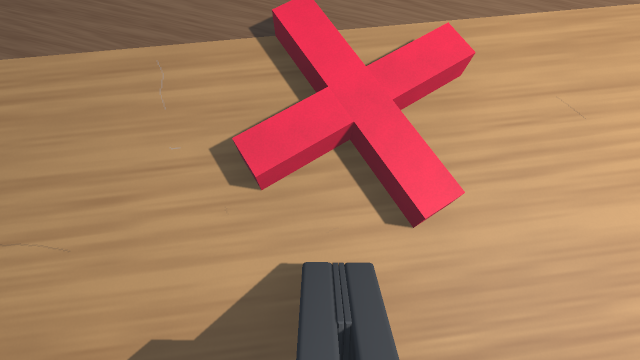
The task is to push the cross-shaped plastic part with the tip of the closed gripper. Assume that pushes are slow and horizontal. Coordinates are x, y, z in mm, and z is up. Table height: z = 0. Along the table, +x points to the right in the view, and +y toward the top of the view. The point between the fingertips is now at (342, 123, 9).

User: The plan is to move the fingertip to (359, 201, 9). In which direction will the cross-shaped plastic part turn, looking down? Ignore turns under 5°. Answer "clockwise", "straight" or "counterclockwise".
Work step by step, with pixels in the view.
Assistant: The push goes from (337, 281) to (369, 112).
In the view, it goes mostly up.
The center of mass is at (357, 103).
The push's line passes right of the center of mass.
Pushing up, right of the center of mass, turns it counterclockwise.
Answer: counterclockwise

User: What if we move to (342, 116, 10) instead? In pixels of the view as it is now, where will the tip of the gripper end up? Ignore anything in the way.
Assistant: (337, 299)

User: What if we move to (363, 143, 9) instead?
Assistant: (384, 232)
